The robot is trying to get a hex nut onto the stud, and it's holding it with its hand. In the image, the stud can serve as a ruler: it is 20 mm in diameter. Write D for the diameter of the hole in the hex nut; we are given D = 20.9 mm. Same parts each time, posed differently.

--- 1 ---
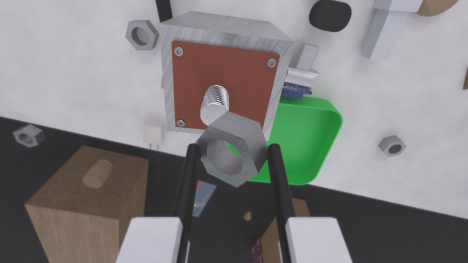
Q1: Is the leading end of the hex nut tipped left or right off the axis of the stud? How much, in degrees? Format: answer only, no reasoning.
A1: Right, 29°

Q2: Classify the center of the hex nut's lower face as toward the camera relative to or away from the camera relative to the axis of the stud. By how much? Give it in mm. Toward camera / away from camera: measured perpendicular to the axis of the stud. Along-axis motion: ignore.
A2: Toward, 2.4 mm

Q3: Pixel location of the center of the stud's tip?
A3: (213, 116)

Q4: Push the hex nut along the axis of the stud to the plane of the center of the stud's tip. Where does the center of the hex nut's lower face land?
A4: (238, 114)

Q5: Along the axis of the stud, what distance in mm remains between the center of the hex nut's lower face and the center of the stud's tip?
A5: 29.8 mm

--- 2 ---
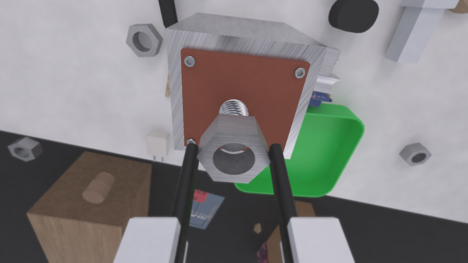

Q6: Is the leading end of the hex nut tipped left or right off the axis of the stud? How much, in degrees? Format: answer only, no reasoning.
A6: 0°

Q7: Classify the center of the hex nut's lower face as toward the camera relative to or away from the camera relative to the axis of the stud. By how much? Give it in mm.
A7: 0.0 mm

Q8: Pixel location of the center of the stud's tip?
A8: (233, 139)

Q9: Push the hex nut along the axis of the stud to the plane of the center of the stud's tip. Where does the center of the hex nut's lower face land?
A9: (233, 139)

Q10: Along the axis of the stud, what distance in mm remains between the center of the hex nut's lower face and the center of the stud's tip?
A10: 0.2 mm
